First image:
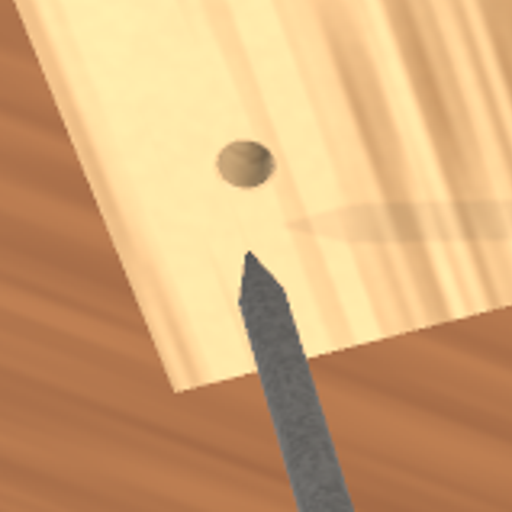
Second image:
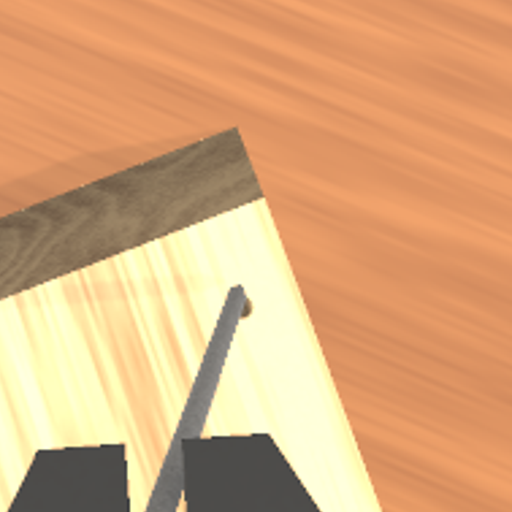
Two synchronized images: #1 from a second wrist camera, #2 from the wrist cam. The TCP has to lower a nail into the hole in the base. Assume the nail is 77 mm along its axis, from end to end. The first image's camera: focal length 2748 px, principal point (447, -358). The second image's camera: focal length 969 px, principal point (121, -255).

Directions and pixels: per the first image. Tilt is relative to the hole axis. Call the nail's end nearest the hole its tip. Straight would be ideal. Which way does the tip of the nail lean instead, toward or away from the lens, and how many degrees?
Toward the lens, 3°
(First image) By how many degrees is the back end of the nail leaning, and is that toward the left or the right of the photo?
14°, toward the right.
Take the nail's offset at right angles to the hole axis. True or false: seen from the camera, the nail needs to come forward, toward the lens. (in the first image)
True
